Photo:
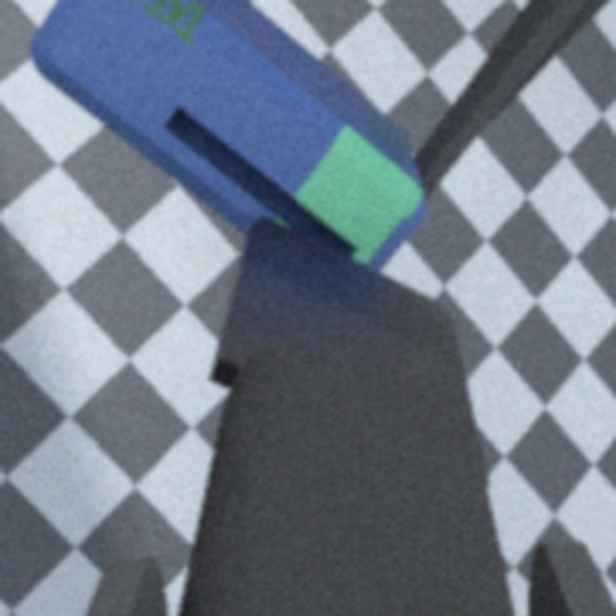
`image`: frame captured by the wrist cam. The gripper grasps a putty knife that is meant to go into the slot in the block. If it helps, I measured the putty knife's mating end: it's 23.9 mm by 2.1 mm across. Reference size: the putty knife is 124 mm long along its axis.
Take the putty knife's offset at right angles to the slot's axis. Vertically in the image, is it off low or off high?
Low
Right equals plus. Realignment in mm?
-9.5 mm
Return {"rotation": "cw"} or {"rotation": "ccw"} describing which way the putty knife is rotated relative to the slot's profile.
{"rotation": "ccw"}
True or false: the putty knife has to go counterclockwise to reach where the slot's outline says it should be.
False.
